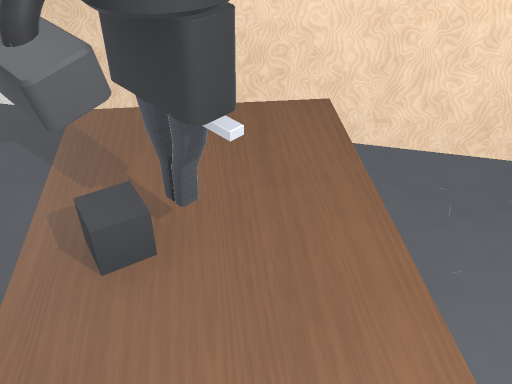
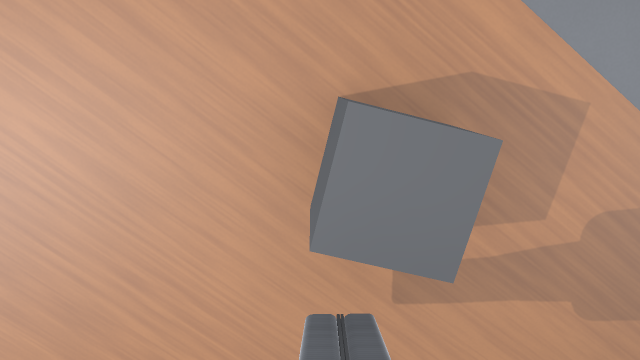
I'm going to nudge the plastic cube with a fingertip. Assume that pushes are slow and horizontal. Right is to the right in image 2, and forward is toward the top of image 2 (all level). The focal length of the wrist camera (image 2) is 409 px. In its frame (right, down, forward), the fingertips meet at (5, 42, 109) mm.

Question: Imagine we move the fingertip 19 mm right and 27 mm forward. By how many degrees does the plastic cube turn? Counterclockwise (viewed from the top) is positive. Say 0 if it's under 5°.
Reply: 19

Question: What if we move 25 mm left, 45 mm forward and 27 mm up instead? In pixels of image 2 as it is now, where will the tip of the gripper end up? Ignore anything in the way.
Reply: (212, 204)

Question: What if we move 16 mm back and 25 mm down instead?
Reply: (334, 334)

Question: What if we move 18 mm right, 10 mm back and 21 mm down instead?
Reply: (390, 325)
